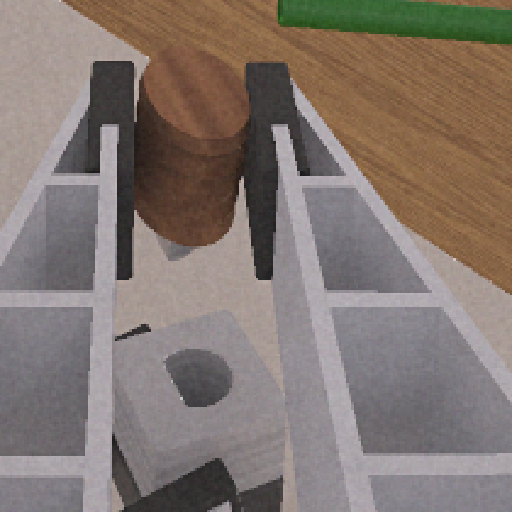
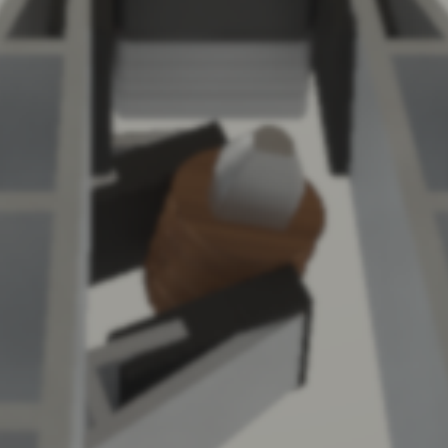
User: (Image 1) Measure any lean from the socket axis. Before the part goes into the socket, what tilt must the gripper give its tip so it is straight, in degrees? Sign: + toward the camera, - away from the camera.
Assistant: +11°
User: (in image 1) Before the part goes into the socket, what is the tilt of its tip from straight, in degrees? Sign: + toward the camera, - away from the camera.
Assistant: -11°
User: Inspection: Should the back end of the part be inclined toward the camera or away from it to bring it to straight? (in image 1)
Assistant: The back end should be inclined 11° away from the camera.
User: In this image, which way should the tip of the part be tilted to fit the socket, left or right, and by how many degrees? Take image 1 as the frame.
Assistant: Right, 6 degrees
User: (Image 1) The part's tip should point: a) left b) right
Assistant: b
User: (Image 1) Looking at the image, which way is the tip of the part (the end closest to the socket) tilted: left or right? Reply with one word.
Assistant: left
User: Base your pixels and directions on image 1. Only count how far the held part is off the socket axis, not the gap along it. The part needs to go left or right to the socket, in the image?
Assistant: Right
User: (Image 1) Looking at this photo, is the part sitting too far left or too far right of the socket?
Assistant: It's sitting too far left.
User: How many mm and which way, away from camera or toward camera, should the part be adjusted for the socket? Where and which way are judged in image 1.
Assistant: 7.4 mm toward the camera.
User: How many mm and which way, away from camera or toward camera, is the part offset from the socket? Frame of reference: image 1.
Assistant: 7.4 mm away from the camera.
